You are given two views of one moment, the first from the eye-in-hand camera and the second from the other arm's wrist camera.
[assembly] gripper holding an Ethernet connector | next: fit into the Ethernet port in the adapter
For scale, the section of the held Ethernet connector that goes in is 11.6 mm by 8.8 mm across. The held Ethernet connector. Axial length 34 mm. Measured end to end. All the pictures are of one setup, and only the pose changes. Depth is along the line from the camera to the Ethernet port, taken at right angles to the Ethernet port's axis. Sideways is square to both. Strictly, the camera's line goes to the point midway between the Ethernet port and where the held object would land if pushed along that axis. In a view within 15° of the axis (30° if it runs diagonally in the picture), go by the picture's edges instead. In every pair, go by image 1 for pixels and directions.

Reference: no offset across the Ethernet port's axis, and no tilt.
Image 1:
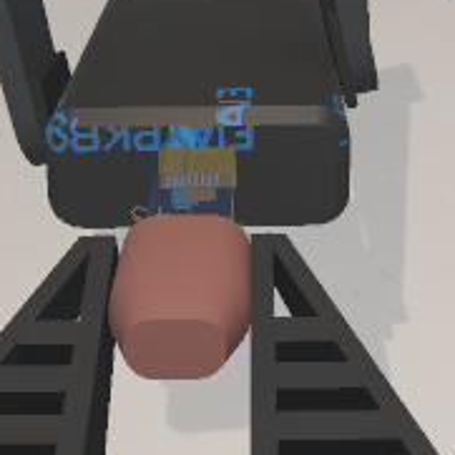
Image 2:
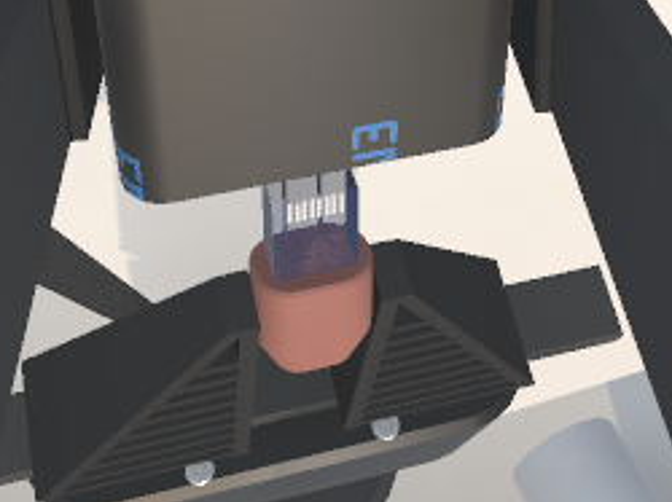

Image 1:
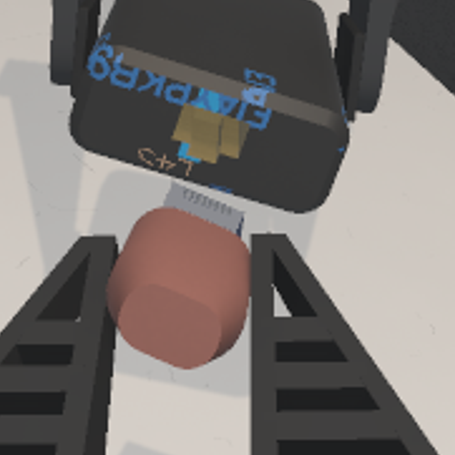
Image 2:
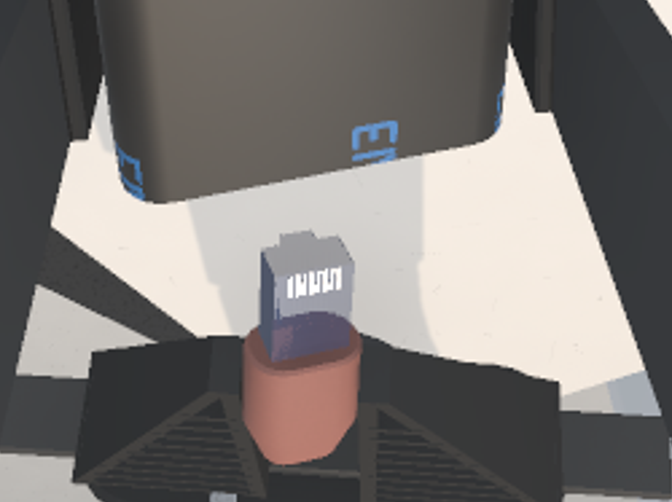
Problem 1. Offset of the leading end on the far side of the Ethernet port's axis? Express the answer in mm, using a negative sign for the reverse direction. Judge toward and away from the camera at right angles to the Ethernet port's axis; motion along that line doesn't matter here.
1.8

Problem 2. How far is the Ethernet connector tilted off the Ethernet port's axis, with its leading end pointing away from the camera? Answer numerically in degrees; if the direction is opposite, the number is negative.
10.9

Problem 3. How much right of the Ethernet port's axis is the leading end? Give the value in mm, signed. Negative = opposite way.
-0.4

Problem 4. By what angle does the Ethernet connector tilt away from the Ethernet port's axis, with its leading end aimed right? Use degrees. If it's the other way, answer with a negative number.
3.6

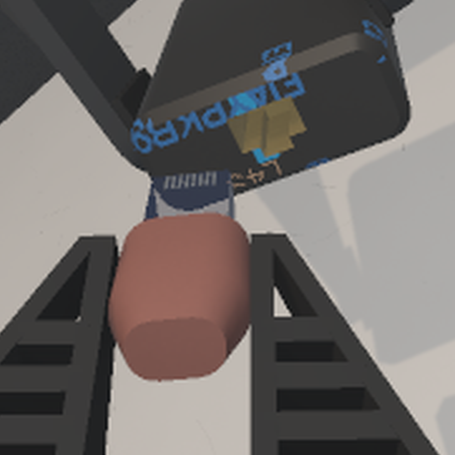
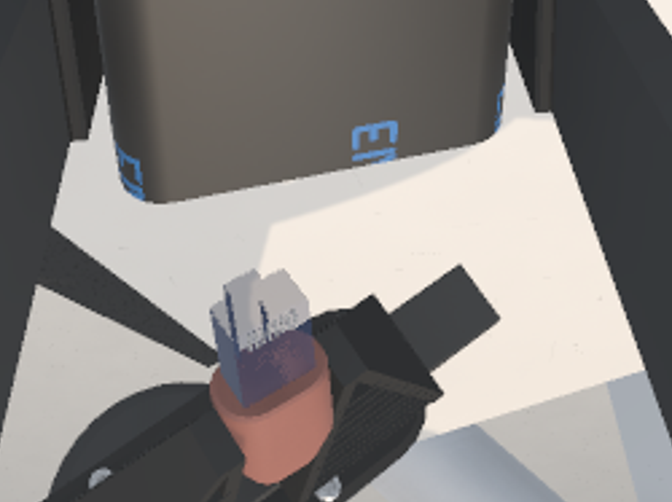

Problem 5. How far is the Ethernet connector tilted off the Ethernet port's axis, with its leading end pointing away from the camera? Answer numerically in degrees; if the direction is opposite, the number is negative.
1.9

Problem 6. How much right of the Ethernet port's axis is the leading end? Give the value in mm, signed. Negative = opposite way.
-9.7

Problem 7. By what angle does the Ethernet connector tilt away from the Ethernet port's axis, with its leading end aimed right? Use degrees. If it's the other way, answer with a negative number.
-3.1

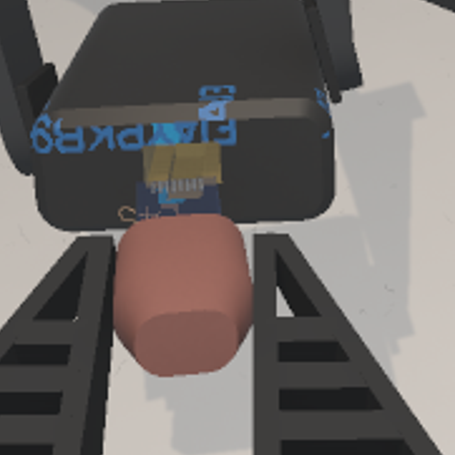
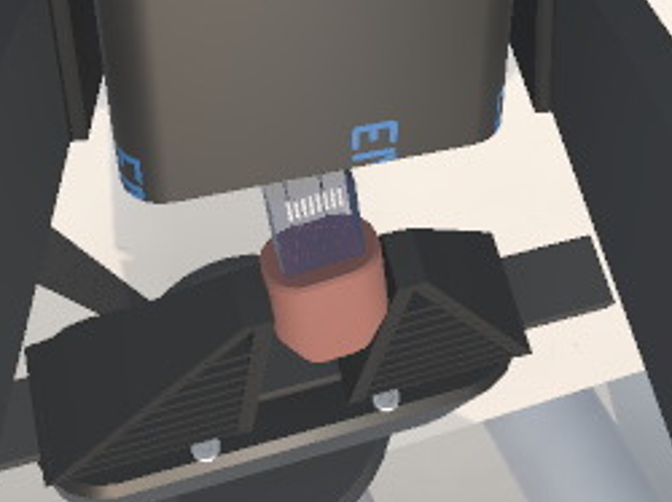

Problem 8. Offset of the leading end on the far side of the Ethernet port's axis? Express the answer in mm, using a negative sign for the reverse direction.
1.5

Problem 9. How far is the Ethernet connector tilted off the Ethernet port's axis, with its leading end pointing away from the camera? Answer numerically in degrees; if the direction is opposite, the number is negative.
1.2

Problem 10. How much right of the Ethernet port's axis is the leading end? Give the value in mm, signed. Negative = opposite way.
0.2

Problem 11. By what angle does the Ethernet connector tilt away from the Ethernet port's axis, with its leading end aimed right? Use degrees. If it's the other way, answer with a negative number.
-6.4

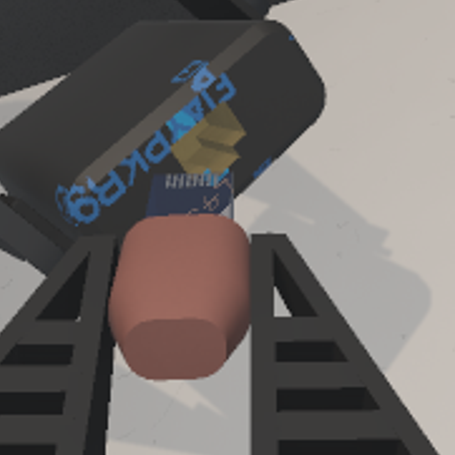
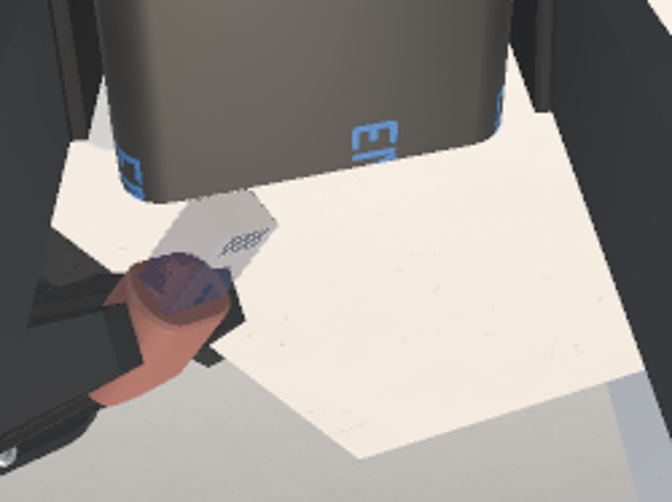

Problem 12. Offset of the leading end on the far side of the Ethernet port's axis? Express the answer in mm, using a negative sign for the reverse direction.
-5.2

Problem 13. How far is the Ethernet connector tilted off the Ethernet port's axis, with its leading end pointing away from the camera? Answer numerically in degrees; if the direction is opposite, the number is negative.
19.8

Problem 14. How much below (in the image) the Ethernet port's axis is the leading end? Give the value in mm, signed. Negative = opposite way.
8.2

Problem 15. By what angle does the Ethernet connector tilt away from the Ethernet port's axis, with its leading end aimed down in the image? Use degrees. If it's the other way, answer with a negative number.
-28.2

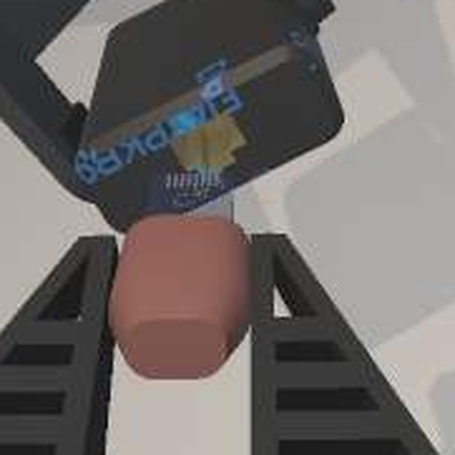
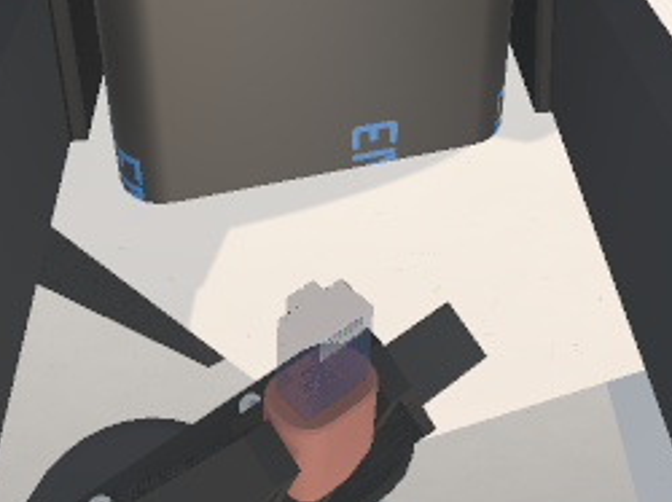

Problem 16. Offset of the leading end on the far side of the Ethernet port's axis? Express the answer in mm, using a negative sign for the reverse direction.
-5.7

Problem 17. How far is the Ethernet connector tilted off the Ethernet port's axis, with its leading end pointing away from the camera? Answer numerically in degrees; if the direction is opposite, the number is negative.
-0.1

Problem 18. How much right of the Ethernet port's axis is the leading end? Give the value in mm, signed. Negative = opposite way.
-2.3

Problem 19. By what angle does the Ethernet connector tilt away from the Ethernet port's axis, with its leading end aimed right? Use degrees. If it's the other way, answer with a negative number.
3.6
